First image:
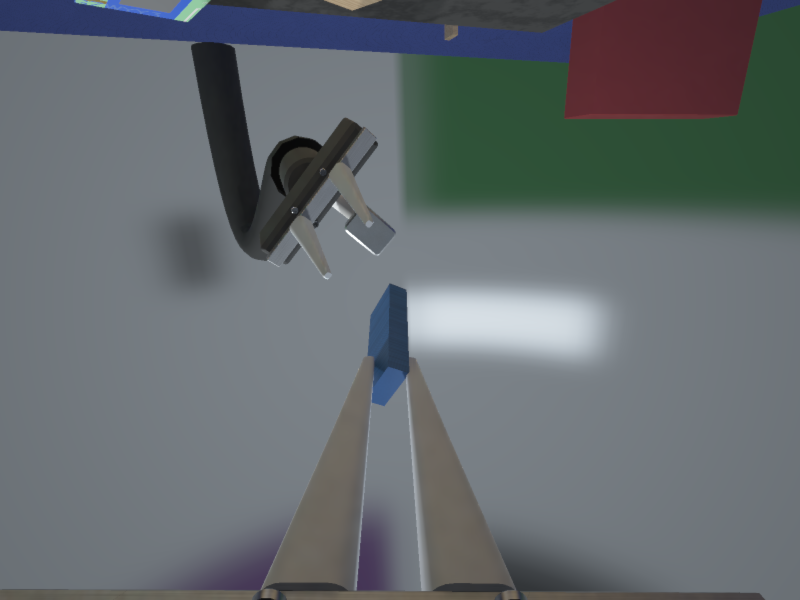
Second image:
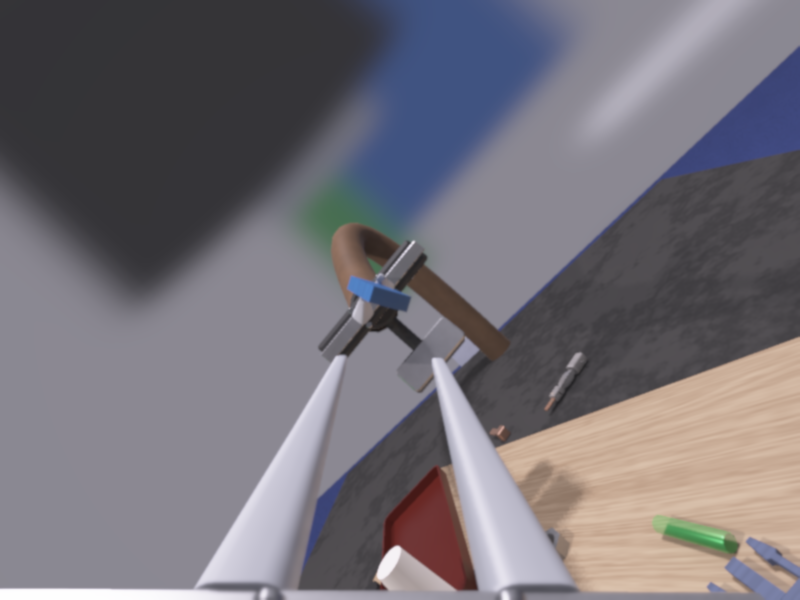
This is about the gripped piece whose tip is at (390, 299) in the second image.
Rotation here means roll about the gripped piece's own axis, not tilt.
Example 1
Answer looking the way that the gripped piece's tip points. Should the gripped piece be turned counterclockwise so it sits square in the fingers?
Yes

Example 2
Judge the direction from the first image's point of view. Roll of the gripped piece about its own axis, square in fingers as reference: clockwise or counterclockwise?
Clockwise

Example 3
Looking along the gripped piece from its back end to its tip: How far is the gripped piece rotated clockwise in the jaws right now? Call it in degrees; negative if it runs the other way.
23.9
